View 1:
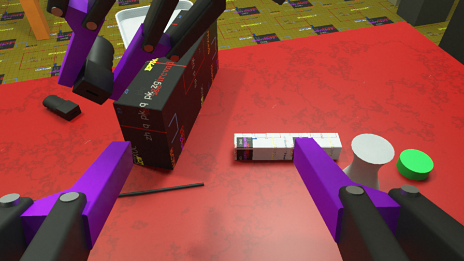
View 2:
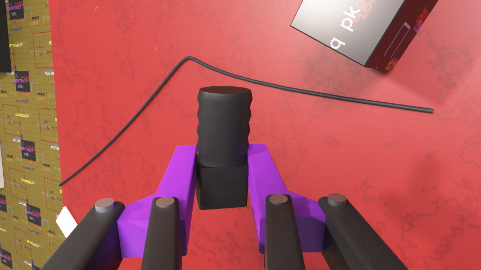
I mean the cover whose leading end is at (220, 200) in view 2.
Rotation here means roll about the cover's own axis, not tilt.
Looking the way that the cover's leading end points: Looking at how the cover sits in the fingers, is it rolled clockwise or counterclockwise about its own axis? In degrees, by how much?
counterclockwise, 10.3 degrees

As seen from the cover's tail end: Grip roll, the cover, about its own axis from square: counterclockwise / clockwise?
counterclockwise

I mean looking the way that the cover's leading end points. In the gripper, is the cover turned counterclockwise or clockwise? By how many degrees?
counterclockwise, 10.3 degrees

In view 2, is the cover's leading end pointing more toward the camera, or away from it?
away

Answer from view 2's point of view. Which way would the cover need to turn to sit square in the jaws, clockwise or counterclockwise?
clockwise
